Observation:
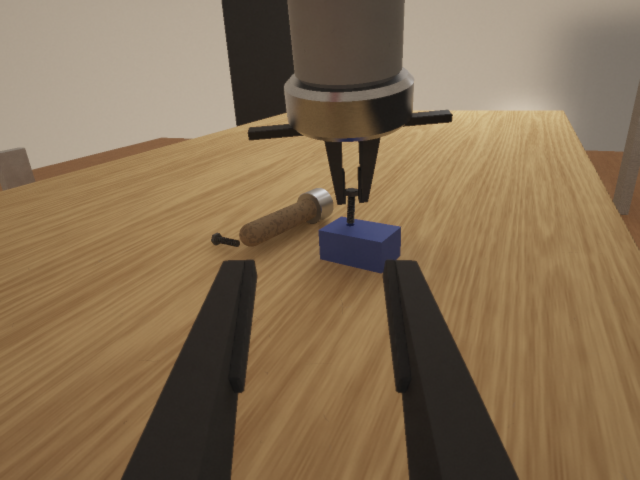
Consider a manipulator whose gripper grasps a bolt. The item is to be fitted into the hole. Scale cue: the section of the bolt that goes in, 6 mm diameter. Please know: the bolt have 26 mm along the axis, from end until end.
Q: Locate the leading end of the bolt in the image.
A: (350, 222)
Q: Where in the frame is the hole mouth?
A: (350, 224)
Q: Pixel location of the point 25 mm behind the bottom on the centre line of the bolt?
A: (351, 190)
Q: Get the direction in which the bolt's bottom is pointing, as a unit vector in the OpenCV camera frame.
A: [-0.01, 0.91, 0.43]
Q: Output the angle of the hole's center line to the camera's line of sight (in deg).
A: 69 deg
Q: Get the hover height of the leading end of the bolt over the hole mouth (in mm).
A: 2 mm
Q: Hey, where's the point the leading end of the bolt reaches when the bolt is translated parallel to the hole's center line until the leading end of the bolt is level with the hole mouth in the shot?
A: (350, 224)
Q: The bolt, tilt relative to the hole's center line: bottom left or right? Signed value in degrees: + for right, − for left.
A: -3
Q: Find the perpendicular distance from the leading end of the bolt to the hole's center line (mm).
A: 1 mm
